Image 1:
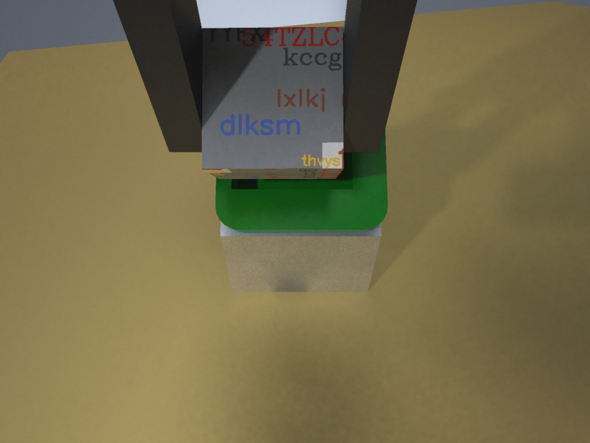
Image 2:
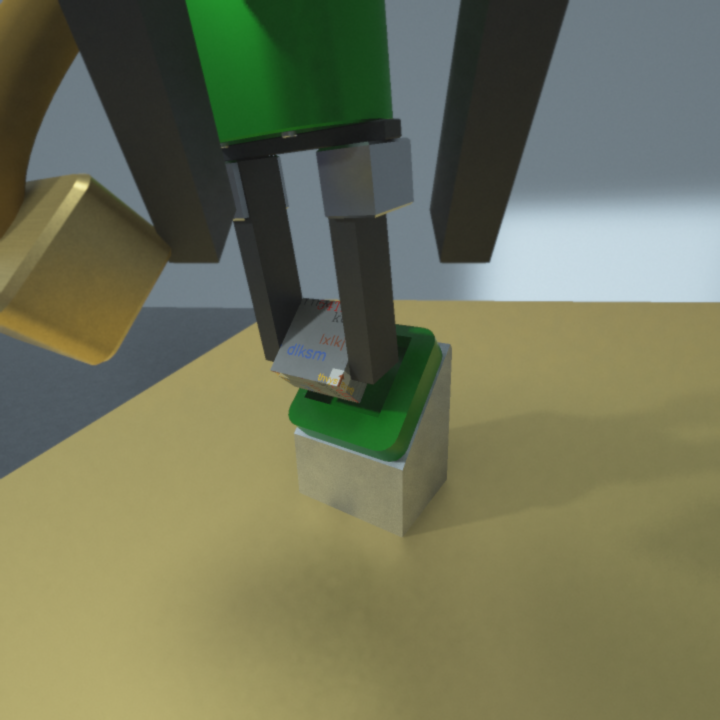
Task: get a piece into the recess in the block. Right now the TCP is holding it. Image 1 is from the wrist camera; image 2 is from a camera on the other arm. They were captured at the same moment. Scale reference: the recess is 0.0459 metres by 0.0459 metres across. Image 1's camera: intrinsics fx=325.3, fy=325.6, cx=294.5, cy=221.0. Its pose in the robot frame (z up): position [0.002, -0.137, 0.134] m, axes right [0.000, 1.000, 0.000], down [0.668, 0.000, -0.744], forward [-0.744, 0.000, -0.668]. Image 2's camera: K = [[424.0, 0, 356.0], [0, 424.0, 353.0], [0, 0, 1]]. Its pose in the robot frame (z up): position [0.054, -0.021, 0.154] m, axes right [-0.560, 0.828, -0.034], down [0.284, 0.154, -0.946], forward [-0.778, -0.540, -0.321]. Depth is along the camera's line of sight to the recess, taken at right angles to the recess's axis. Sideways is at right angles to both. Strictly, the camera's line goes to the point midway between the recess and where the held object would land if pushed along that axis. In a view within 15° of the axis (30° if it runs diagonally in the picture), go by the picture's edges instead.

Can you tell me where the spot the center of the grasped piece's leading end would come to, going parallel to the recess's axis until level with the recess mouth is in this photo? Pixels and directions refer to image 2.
[348, 367]

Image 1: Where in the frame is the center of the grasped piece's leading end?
[277, 121]

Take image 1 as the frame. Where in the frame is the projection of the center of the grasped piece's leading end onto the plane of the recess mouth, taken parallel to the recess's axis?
[278, 132]

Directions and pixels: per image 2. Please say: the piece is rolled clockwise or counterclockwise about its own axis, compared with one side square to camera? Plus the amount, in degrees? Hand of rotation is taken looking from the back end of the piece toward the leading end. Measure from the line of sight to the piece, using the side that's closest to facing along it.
counterclockwise, 24.7°

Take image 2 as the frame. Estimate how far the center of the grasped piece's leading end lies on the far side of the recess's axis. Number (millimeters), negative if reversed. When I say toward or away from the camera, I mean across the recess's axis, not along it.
+4

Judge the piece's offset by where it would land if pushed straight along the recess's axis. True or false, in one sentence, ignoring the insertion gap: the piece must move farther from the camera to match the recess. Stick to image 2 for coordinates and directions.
False, it must not move farther from the camera.

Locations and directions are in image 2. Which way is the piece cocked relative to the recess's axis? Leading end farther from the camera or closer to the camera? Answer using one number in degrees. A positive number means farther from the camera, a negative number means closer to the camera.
+2.5

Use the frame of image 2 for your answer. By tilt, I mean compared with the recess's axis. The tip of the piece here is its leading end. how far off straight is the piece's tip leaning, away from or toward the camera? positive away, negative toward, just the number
+2.5°

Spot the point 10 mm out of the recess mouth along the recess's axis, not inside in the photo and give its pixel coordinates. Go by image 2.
[349, 358]

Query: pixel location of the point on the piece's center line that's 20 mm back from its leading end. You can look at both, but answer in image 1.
[272, 99]

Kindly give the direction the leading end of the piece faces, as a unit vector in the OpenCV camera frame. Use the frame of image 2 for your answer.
[0.45, 0.43, 0.78]

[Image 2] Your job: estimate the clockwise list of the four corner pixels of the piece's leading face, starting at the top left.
[324, 318], [388, 326], [359, 403], [294, 386]

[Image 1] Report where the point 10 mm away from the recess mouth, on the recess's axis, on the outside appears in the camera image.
[291, 119]

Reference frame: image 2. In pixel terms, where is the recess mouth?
[357, 367]

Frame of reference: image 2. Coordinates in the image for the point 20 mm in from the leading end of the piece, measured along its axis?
[320, 339]

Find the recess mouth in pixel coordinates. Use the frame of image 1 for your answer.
[292, 130]

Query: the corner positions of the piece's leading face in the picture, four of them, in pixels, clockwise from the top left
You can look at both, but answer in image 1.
[220, 64], [335, 63], [335, 178], [219, 179]

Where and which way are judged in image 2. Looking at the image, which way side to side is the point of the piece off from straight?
Right

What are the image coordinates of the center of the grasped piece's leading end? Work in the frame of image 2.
[340, 357]
